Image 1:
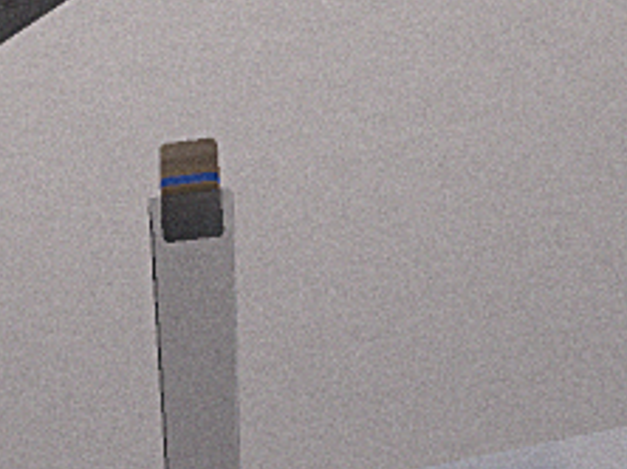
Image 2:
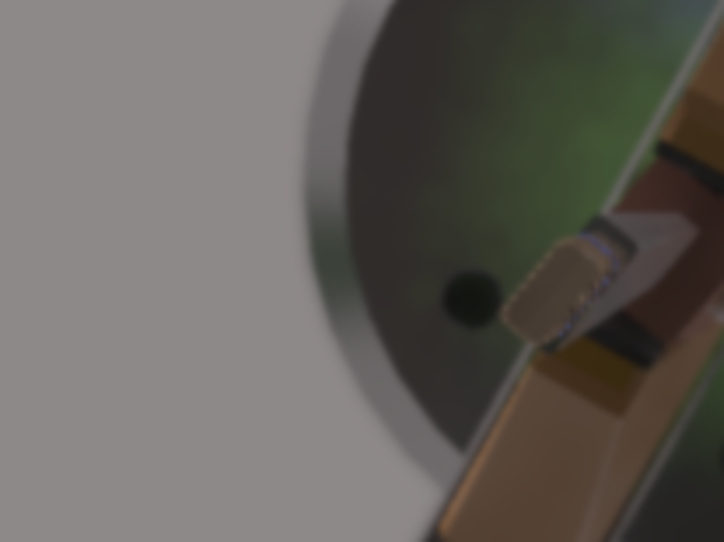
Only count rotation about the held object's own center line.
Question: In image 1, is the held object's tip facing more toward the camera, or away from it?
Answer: Away

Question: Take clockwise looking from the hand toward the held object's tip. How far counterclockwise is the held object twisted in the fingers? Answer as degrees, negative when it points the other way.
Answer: 10
